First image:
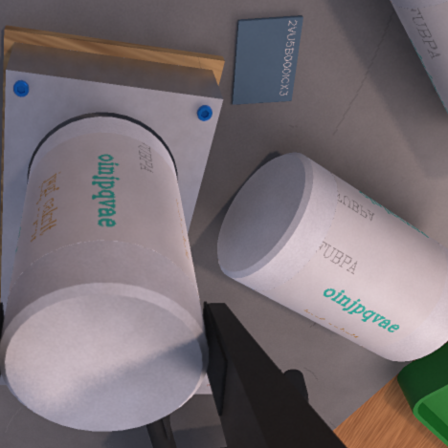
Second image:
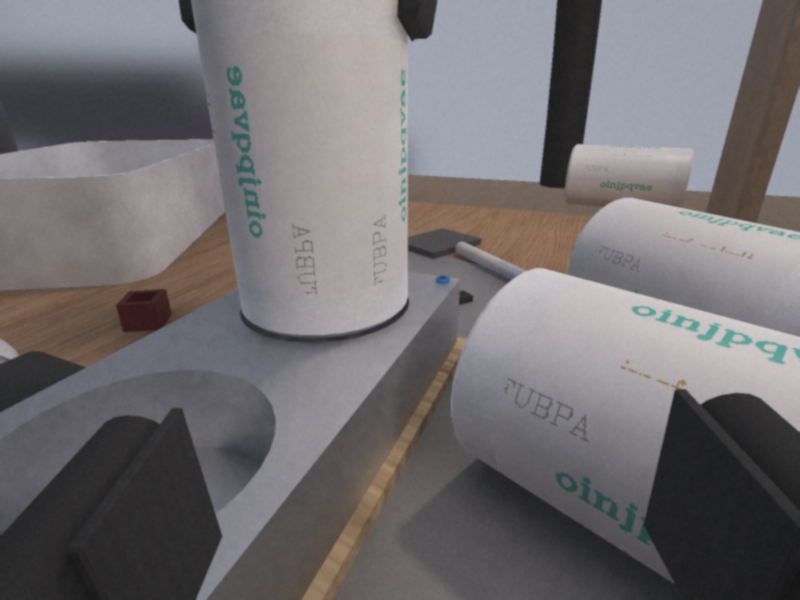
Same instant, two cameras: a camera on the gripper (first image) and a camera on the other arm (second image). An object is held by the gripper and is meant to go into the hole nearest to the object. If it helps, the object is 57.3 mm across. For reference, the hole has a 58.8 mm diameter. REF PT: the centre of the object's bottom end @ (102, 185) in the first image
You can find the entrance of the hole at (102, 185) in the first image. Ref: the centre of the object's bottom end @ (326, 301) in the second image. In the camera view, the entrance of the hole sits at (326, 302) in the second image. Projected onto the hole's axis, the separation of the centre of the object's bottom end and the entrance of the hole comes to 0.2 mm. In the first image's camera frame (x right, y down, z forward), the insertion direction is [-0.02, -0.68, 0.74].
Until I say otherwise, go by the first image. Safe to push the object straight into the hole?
Yes. It's lined up and straight, so guide it straight in.
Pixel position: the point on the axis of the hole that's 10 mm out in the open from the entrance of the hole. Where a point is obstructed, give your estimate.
(102, 198)
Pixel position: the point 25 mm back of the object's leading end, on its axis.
(103, 220)
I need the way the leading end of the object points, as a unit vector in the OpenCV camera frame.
[-0.02, -0.68, 0.73]
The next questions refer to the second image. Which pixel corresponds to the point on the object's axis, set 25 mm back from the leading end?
(321, 233)
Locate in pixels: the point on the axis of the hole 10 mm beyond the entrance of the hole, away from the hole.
(324, 275)
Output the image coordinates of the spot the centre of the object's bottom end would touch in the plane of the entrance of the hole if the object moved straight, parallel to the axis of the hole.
(326, 302)
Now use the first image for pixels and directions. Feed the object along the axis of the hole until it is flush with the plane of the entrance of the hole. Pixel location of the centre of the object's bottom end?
(102, 185)
